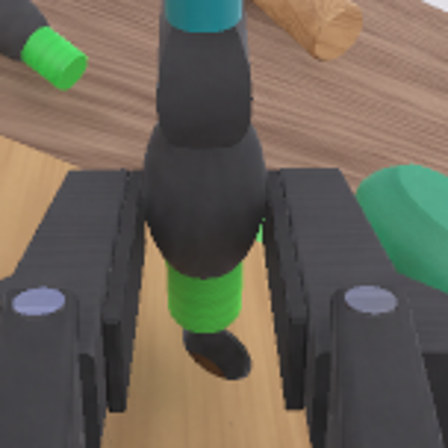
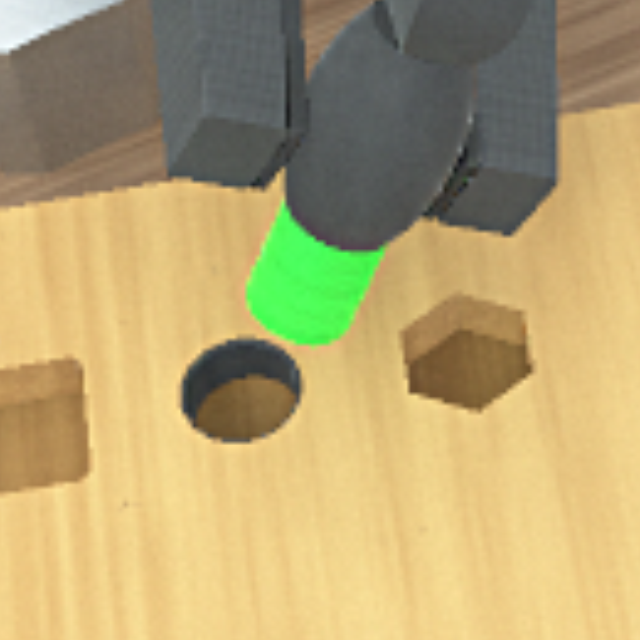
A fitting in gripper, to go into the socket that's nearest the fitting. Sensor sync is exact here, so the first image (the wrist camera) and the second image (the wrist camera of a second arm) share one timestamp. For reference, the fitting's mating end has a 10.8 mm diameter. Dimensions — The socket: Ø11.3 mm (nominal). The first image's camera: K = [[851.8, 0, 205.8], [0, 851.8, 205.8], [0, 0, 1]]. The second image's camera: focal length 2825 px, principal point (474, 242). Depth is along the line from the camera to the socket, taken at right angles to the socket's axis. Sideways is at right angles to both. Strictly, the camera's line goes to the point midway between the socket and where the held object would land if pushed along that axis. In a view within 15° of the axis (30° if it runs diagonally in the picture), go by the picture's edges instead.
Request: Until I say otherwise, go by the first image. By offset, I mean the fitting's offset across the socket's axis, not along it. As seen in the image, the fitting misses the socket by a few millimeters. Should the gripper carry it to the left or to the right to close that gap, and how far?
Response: To the right, 5.3 mm
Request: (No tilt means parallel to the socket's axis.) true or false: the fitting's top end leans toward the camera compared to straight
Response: true
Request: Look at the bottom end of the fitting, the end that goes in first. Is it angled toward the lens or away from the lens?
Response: away
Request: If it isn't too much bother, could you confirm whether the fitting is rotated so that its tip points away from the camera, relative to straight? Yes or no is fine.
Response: Yes
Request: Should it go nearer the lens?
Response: No
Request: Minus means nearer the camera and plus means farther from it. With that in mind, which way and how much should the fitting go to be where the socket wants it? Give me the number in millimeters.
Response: +5.1 mm
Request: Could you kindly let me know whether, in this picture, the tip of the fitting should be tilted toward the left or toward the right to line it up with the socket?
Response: The tip should be tilted toward the left.
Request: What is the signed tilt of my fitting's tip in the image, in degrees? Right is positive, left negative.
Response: 20°
